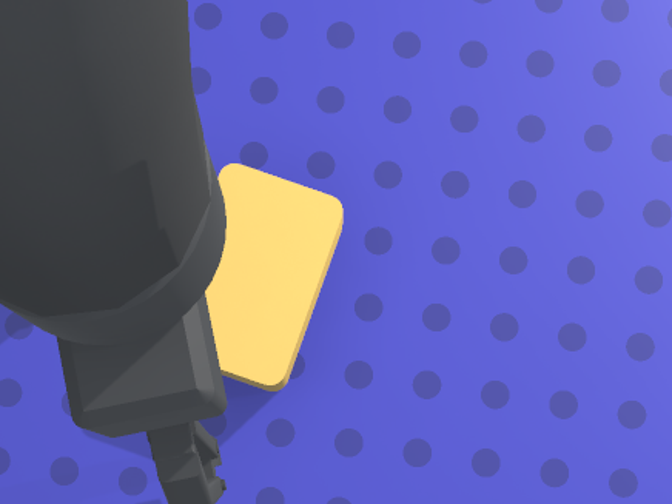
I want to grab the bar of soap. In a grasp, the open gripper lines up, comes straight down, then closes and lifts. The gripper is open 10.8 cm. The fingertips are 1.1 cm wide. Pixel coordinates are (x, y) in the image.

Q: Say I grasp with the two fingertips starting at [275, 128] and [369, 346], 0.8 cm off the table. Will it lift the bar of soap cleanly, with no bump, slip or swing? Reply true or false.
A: false
